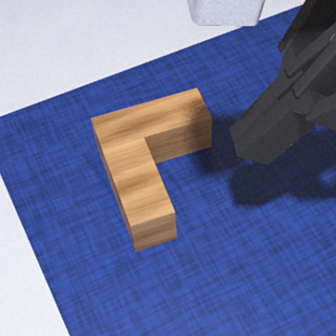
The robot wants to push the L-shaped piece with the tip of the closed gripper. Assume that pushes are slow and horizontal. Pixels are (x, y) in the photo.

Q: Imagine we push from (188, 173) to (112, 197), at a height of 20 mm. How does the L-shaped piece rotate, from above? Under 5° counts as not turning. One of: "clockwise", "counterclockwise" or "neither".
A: clockwise
